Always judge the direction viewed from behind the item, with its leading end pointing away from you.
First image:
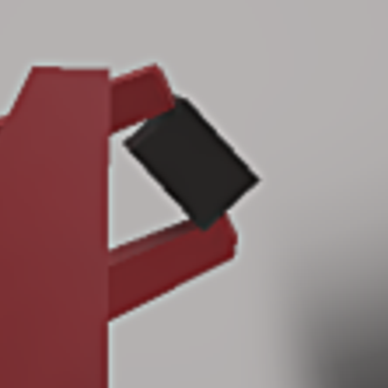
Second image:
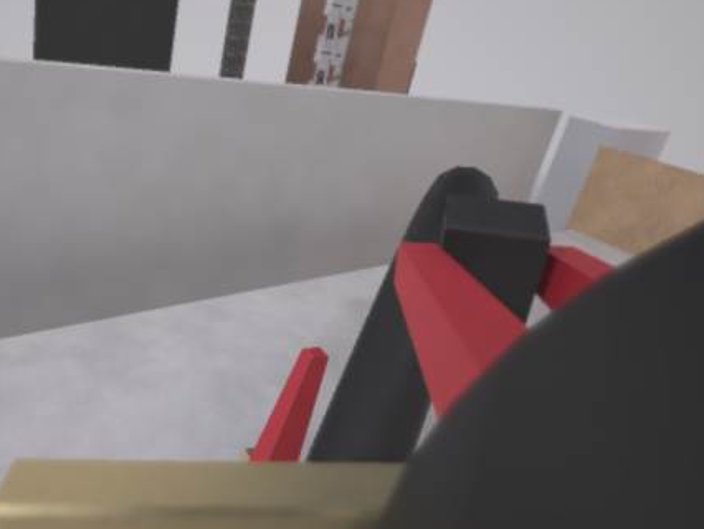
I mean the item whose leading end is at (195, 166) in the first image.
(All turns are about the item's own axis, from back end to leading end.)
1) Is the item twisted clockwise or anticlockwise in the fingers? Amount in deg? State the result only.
clockwise, 18°
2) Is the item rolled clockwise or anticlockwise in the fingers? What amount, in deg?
clockwise, 18°
